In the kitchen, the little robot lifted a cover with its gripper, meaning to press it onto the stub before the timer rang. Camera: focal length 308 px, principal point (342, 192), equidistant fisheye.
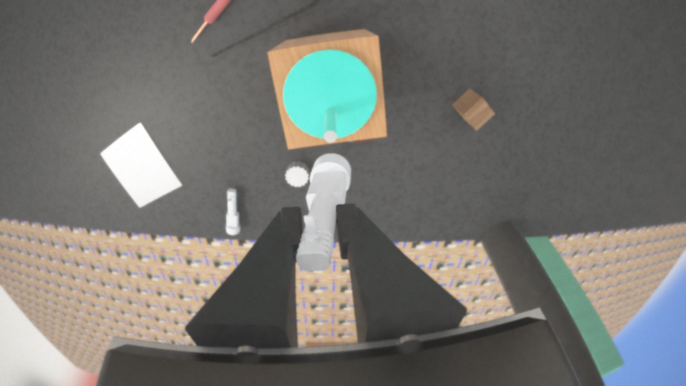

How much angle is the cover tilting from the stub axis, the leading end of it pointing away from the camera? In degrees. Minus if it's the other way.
3
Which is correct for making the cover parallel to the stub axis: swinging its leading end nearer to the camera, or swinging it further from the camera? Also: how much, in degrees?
Nearer, 3°
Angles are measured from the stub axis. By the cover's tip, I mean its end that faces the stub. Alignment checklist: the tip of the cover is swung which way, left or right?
right
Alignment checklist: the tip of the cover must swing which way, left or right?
left
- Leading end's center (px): (332, 170)
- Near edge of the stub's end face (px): (330, 130)
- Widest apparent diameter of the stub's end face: 13 px
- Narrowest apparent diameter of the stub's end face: 12 px
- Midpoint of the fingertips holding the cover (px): (318, 214)
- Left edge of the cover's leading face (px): (313, 169)
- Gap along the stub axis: 37.7 mm
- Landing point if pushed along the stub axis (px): (332, 139)
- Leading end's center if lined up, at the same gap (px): (329, 167)
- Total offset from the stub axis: 2.1 mm
